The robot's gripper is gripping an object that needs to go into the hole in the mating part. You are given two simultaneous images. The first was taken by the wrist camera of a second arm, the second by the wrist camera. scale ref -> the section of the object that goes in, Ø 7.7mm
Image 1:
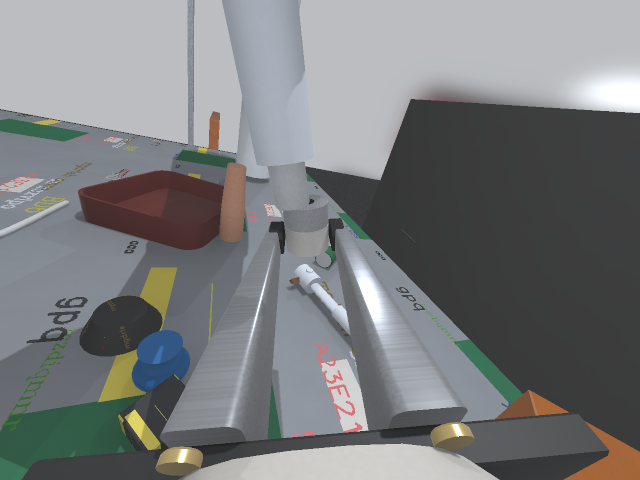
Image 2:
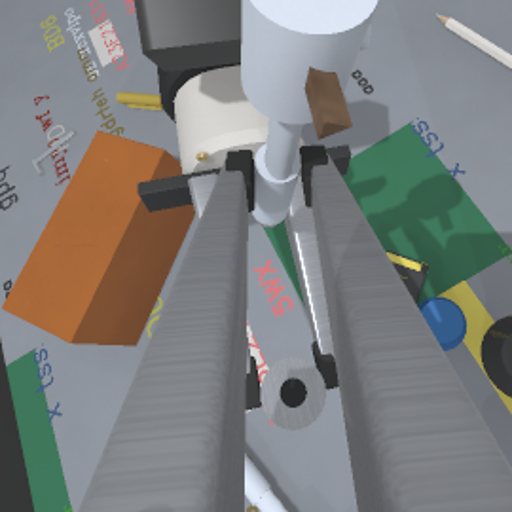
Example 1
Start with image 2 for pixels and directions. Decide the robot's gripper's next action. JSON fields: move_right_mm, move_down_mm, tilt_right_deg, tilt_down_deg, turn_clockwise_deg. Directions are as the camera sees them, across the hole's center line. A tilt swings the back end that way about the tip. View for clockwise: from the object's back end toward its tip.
{"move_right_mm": 9.4, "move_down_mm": 53.6, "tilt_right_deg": -4, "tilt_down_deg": -1, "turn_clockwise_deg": 0}
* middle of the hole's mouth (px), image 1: [305, 201]
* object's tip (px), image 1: [292, 204]
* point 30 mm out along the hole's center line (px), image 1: [301, 129]
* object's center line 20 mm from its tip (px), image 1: [276, 101]
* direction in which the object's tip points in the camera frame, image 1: [0.10, 0.88, 0.46]
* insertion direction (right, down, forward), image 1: [0.03, 0.87, 0.49]
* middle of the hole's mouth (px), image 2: [293, 392]
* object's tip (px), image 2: [268, 217]
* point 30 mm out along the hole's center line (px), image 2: [297, 393]
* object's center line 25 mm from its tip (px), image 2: [273, 189]
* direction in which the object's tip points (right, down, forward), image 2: [-0.12, 0.41, 0.90]
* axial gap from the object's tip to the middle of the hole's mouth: 0.0184 m
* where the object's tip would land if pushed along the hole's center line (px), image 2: [268, 234]
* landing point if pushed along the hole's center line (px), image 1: [298, 271]
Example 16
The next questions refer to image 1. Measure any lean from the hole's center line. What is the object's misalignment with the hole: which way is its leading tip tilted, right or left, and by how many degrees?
Right, 4 degrees
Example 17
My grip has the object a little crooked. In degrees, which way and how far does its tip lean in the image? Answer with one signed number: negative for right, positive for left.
-4°
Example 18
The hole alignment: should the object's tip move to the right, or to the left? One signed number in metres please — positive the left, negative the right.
-0.0038
